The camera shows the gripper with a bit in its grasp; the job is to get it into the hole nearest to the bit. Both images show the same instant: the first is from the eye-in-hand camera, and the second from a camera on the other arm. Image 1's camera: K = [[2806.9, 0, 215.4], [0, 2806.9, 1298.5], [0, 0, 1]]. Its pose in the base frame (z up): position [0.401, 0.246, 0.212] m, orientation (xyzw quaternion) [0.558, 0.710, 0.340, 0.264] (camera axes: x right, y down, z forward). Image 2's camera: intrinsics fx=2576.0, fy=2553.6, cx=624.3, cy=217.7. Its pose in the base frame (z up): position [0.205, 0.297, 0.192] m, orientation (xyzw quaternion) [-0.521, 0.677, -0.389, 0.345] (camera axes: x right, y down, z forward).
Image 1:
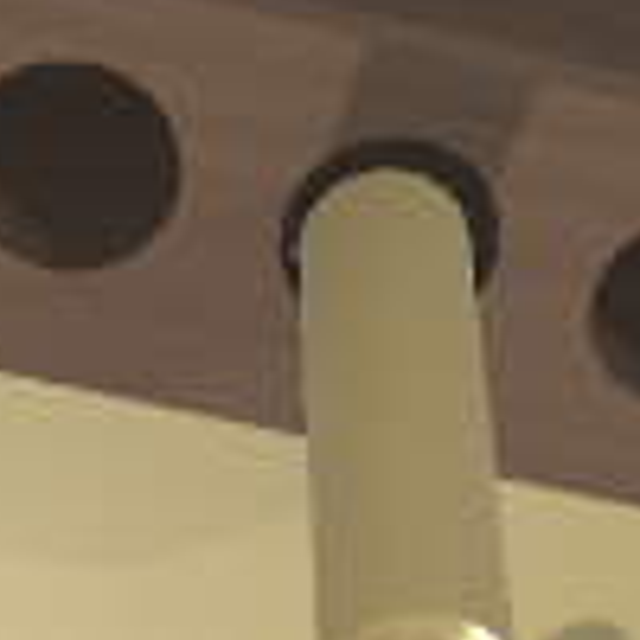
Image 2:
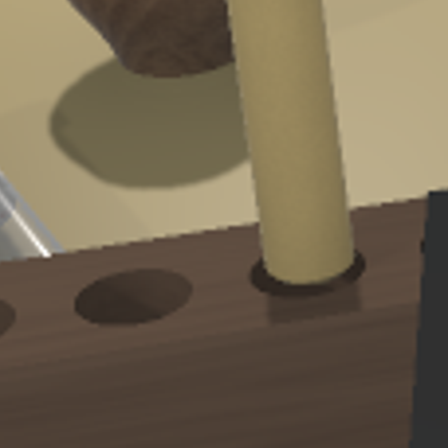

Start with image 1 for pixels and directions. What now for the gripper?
It's lined up and straight, so push it straight in.
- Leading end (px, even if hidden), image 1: x=383, y=241
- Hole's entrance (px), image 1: x=389, y=241
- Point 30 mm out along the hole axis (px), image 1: x=411, y=509
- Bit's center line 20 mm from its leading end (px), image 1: x=396, y=413
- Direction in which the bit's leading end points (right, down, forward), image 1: [0.00, -0.78, 0.63]
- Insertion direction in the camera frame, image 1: [0.00, -0.78, 0.63]
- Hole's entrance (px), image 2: x=307, y=269
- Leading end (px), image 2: x=311, y=268
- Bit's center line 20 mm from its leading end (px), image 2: x=291, y=127
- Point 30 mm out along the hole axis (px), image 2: x=278, y=54
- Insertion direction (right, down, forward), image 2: [0.06, 0.89, 0.46]
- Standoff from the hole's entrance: 0 mm
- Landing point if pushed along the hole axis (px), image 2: x=311, y=269
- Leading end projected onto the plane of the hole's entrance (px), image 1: x=383, y=239
